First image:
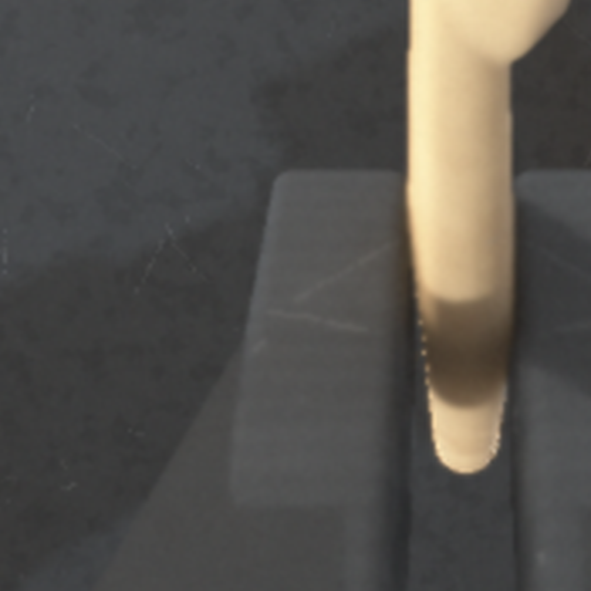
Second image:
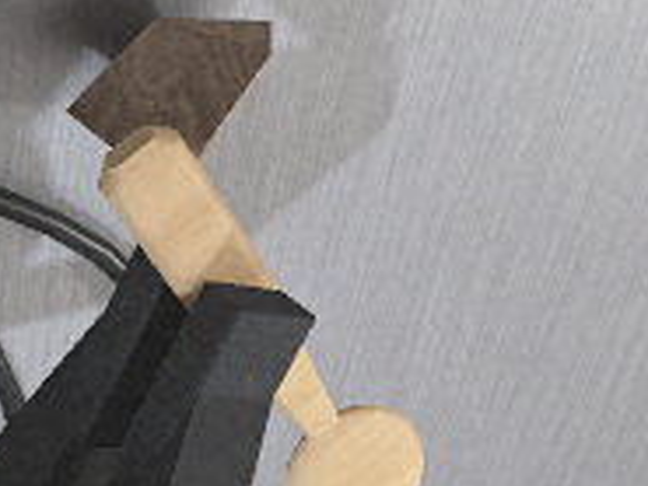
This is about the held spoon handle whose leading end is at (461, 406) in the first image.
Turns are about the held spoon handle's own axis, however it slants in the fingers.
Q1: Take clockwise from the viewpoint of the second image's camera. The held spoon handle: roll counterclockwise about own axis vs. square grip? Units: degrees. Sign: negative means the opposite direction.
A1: -7.1
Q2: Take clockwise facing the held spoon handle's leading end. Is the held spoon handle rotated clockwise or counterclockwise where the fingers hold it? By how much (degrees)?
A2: 7.1° clockwise
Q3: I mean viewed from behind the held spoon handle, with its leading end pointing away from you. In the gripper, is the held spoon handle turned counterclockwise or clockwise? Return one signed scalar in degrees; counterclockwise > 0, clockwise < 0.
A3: 7.1
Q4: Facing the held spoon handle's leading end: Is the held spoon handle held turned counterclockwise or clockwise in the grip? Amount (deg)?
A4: 7.1° clockwise
